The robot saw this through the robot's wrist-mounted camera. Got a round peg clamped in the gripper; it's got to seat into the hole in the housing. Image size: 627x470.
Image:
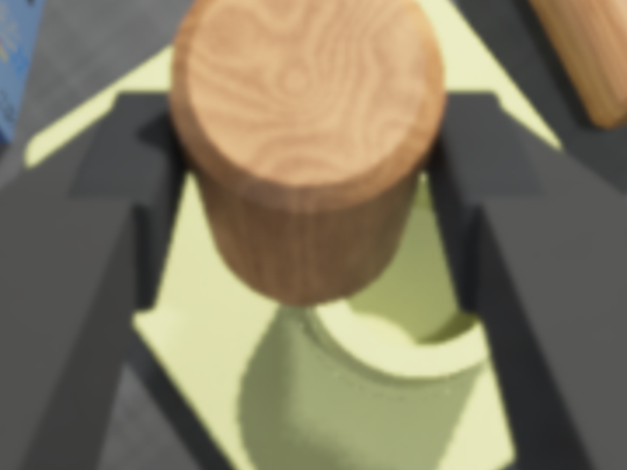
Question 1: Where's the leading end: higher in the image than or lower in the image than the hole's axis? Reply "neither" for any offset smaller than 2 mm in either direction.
lower

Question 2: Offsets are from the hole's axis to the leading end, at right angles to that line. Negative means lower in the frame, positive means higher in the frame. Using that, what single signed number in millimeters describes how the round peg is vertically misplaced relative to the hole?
-6 mm

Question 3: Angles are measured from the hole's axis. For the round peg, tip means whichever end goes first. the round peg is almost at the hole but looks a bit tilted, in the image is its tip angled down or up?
its tip is angled down.

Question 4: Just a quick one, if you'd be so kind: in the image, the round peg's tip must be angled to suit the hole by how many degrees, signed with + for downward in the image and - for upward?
-2°
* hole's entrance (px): (419, 262)
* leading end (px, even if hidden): (306, 211)
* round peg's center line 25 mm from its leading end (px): (306, 160)
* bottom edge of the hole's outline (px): (421, 347)
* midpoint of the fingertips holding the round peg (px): (306, 135)
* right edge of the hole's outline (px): (504, 262)
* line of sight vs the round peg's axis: 13 degrees
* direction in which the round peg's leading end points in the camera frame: [0.00, 0.26, 0.97]

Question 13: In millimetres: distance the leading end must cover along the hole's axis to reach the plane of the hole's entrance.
Hard to tell from nearly end-on: roughly 53 to 80 mm. A side view would help.
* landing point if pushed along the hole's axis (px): (297, 292)
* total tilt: 2 degrees
